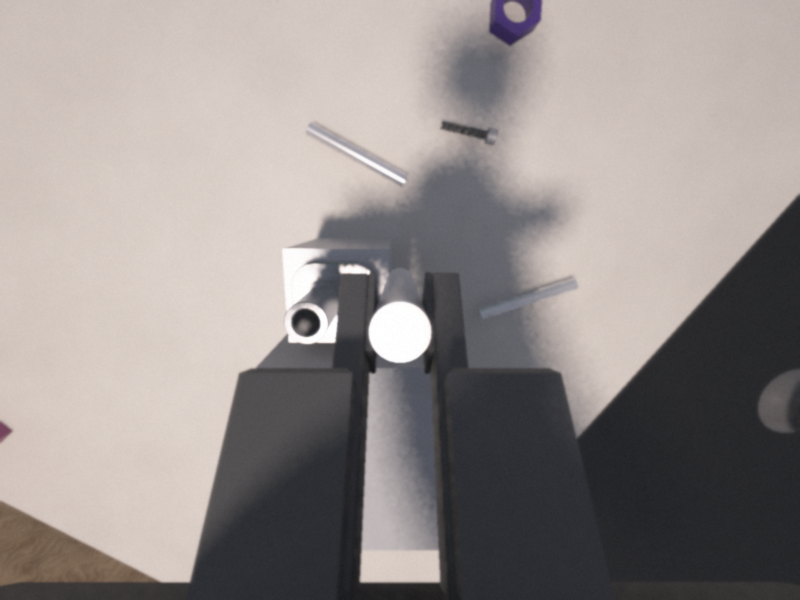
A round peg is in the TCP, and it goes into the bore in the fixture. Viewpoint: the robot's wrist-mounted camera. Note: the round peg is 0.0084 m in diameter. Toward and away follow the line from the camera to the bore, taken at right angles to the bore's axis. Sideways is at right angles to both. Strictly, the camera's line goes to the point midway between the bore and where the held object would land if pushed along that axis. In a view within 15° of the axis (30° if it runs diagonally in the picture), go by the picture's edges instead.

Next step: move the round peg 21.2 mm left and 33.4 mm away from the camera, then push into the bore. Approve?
Not yet. Tilt the round peg's back end 2 deg right and 4 deg away from the camera, pivoting on its tip. Then make that move, and slide it straight in.

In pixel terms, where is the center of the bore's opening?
[305, 323]

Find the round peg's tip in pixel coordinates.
[400, 281]

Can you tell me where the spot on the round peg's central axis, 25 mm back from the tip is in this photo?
[400, 291]

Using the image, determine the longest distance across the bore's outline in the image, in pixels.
29 px

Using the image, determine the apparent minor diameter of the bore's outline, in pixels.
26 px

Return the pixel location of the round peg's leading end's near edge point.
[406, 269]

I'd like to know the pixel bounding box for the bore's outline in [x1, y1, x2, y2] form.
[291, 309, 320, 336]

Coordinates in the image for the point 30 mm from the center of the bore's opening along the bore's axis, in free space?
[279, 353]

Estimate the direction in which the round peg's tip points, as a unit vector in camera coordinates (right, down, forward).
[0.00, -0.15, 0.99]

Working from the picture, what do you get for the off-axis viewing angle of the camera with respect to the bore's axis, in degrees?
22 deg

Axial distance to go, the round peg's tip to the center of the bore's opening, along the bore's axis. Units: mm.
15.0 mm

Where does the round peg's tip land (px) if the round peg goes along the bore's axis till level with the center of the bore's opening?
[400, 273]
